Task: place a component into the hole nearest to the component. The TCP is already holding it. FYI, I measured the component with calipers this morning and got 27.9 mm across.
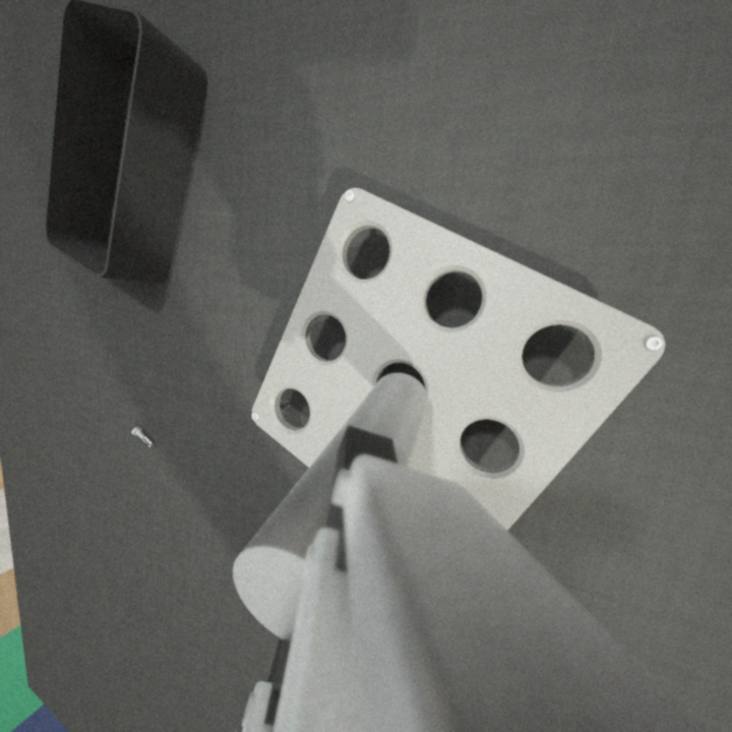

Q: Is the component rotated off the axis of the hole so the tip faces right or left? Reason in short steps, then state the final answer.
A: Tip at (399, 399)
50 mm back along its center line: (367, 459)
If it were straight, that would be at (357, 433)
The difference has a component of 9.1 px right
At about 2.69 px/mm, that's 9.1 / 2.69 = 3.4 mm
Its back end leans asin(3.4 / 50) = 4° that way, so its tip points left
Answer: Left
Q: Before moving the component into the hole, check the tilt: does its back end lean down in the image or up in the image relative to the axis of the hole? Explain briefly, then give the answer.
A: Tip at (399, 399)
50 mm back along its center line: (367, 459)
If it were straight, that would be at (357, 433)
The difference has a component of 25.3 px down in the image
At about 2.76 px/mm, that's 25.3 / 2.76 = 9.2 mm
Its back end leans asin(9.2 / 50) = 11° that way, so its tip points up in the image
Answer: Down
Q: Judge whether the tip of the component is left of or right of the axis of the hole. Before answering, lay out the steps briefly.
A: Tip at (399, 399), hole at (398, 388)
Gap along the axis ≈ 16.4 mm
Pushed straight in, it lands at (408, 392)
Its miss has a component of 10.1 px right
Scale that way ≈ 1.79 px/mm
Offset = 10.1 / 1.79 = 5.6 mm
Answer: Right
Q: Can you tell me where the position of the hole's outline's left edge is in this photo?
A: (374, 386)
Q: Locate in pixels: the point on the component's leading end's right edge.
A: (428, 401)
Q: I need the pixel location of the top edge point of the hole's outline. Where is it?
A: (399, 362)
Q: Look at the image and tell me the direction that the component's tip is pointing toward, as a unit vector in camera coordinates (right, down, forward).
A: [0.32, -0.31, 0.89]
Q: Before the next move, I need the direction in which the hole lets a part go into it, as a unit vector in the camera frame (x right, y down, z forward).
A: [0.39, -0.13, 0.91]
